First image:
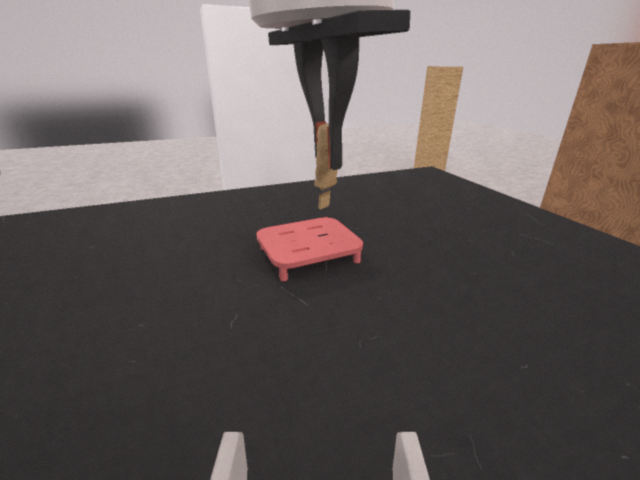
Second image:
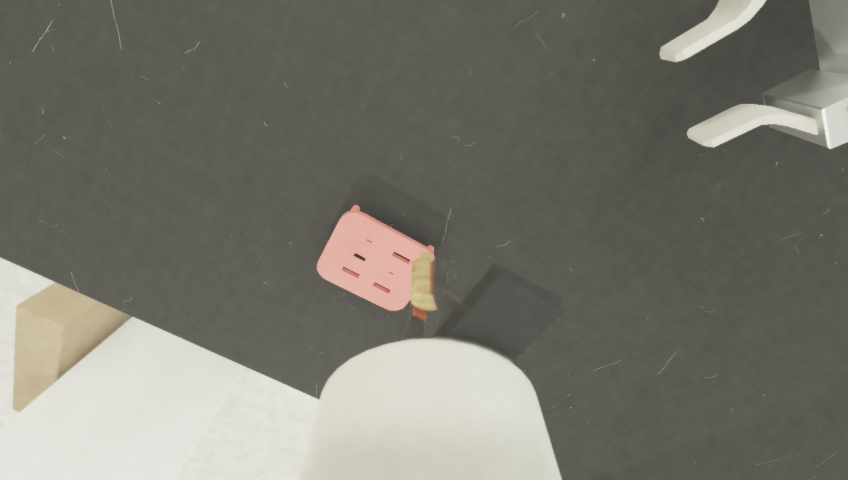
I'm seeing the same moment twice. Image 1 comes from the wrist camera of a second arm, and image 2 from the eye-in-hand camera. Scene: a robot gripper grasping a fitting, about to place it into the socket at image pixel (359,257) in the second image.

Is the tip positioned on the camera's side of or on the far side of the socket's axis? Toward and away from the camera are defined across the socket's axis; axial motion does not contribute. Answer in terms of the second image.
camera's side
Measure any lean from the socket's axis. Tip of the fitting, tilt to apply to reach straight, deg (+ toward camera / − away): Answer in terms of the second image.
8°
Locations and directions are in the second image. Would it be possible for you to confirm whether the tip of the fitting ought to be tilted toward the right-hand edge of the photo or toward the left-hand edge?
It ought to be tilted toward the right-hand edge.
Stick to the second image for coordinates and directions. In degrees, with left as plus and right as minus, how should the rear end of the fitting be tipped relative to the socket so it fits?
+2°
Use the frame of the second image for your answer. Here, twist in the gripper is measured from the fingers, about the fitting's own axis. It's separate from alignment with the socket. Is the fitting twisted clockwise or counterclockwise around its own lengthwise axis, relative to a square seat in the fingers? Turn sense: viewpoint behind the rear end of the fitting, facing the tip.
counterclockwise
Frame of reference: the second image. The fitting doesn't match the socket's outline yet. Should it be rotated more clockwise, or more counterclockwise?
It should be rotated more clockwise.
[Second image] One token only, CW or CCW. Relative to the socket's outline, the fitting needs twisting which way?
CW
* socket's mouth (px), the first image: (322, 235)
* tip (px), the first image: (323, 207)
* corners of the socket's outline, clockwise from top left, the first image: (317, 235), (326, 233), (327, 234), (318, 236)
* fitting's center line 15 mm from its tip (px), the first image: (325, 181)
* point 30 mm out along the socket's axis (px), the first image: (323, 196)
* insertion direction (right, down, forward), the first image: [-0.01, 0.89, 0.46]
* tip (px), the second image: (426, 253)
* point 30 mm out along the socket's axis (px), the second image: (347, 285)
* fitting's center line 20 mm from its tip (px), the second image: (426, 272)
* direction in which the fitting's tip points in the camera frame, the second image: [-0.01, -0.38, 0.93]
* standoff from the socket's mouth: 44.3 mm
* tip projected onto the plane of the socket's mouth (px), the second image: (430, 214)
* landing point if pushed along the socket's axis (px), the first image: (322, 276)
